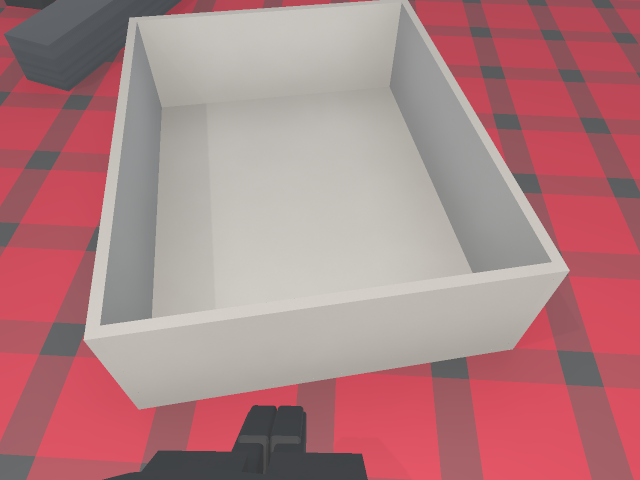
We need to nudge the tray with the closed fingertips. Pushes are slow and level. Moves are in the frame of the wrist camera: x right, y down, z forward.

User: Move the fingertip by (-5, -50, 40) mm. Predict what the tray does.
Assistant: It slides along with almost no turn.

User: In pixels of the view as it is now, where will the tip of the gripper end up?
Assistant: (271, 259)
